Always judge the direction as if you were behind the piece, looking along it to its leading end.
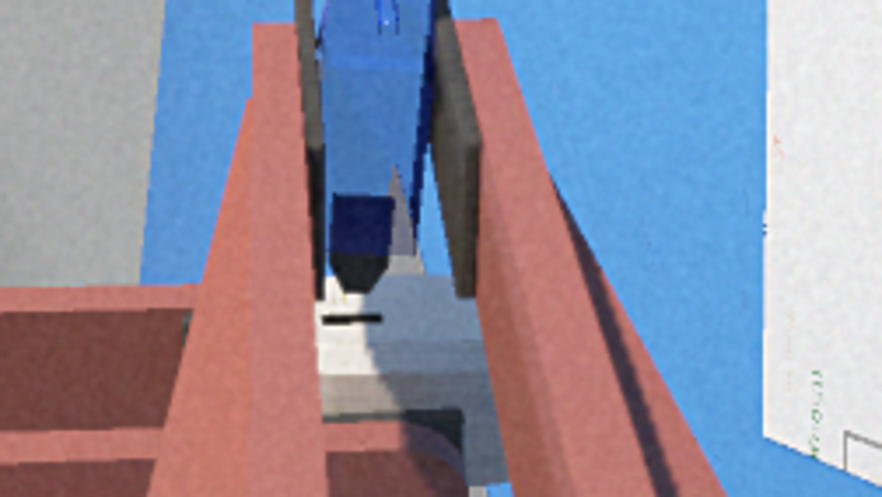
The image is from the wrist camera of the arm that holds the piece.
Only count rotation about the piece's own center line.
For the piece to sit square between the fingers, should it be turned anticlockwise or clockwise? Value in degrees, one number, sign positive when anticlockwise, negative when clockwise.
+1
